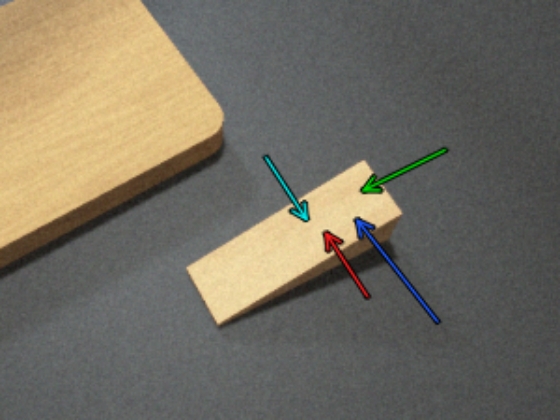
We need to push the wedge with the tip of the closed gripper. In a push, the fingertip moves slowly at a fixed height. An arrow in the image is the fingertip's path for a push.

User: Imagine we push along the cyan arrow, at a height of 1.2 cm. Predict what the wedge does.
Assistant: It slides along with almost no turn.
